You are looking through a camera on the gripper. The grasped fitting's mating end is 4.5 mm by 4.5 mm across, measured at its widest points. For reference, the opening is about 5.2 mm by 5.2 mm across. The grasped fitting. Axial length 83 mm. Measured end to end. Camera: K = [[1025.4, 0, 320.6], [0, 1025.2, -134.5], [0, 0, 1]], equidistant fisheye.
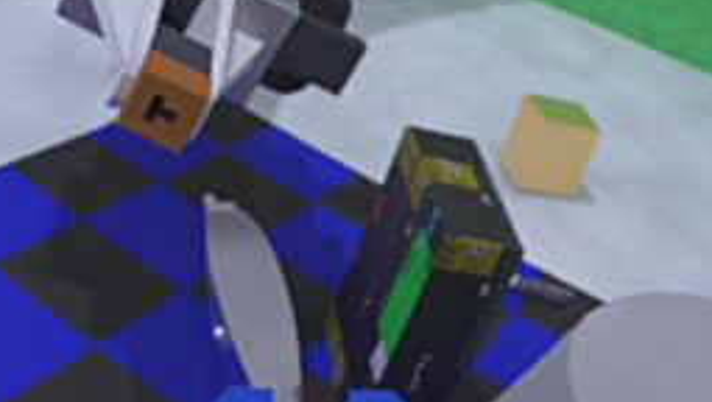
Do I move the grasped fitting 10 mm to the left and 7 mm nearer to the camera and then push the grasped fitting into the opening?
No. Tilt the grasped fitting's tail end 7 degrees to the left and 5 degrees further from the camera, pivoting on its leading end. Turn it 28 degrees clockwise, as seen from its tail end. Then make that move, and guide it straight in.
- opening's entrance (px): (162,112)
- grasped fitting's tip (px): (219,207)
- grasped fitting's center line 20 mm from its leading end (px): (236,270)
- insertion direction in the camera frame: [-0.08, -0.21, 0.98]
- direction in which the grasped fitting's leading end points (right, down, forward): [-0.21, -0.13, 0.97]
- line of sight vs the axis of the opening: 26 degrees
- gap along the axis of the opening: 18 mm
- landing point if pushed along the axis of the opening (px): (220,153)
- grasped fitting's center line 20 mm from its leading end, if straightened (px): (217,280)
